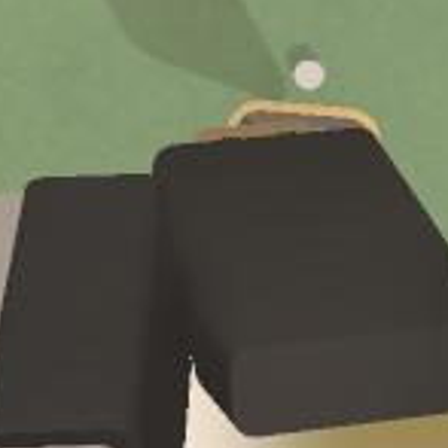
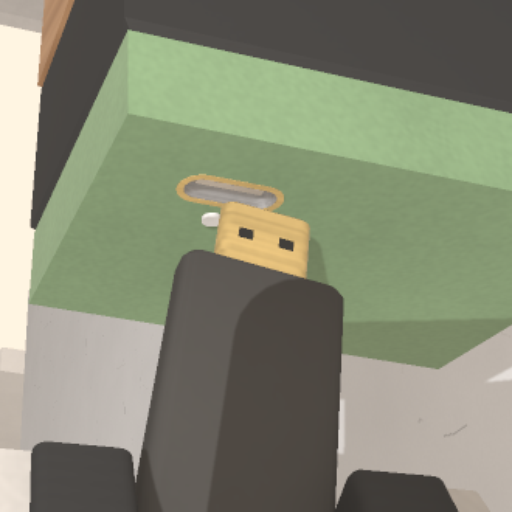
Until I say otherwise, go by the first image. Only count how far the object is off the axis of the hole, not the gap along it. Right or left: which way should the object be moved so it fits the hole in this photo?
right

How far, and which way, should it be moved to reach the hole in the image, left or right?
3.3 mm right

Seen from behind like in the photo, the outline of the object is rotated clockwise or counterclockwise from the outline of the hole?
counterclockwise

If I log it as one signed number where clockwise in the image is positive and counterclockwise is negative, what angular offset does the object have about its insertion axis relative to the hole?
-7.5°

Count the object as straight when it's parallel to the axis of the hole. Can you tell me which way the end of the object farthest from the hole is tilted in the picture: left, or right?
Right
